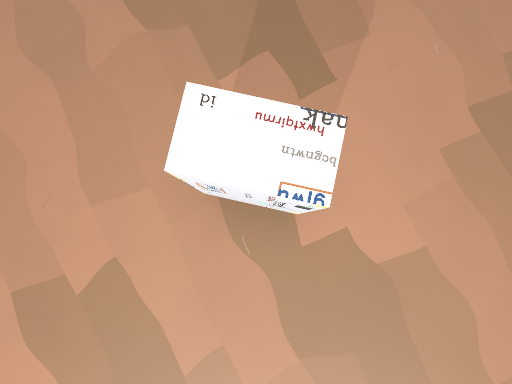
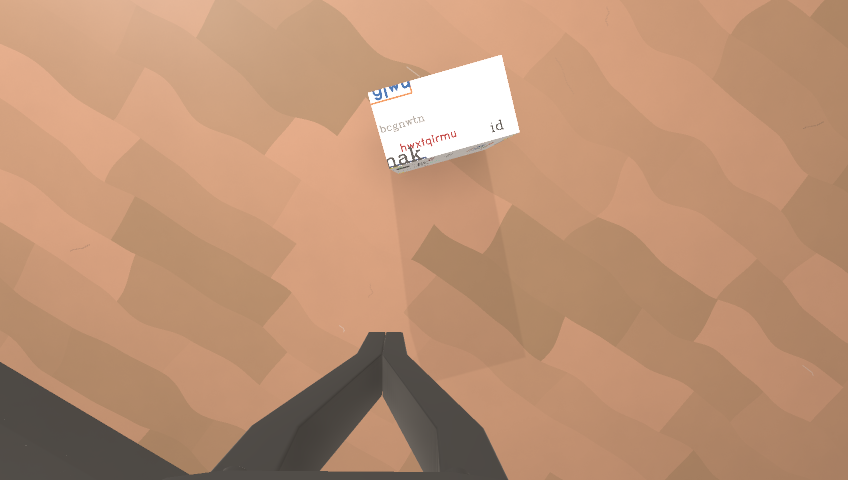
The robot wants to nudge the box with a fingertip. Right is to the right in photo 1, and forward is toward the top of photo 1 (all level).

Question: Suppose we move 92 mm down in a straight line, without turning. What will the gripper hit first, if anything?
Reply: Nothing
